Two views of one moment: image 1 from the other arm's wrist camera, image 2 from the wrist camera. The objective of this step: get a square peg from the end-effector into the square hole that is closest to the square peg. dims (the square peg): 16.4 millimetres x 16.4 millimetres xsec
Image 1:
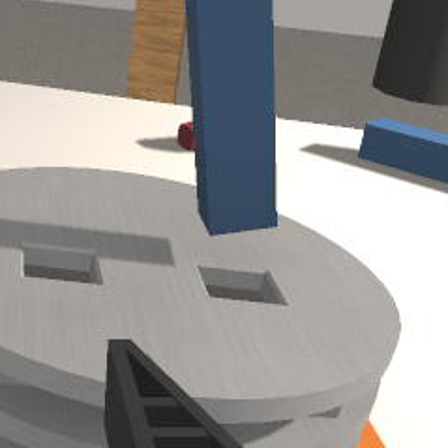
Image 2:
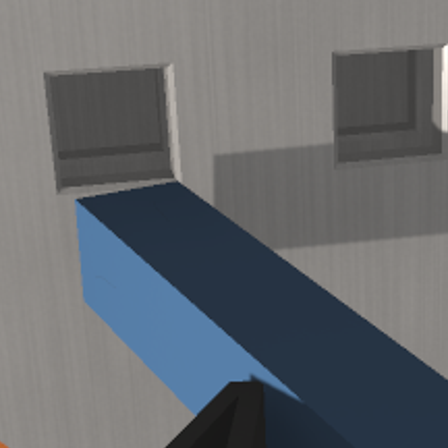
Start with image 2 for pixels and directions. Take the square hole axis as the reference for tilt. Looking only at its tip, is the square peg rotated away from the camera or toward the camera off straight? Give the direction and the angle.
Toward the camera, 5°
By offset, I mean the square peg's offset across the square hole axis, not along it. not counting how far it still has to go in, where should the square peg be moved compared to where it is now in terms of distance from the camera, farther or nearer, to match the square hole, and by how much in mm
nearer, 14.1 mm
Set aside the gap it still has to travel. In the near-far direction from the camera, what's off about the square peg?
It's too far from the camera.
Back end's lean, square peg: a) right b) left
a
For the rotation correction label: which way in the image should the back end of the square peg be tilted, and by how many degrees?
Left, 15°
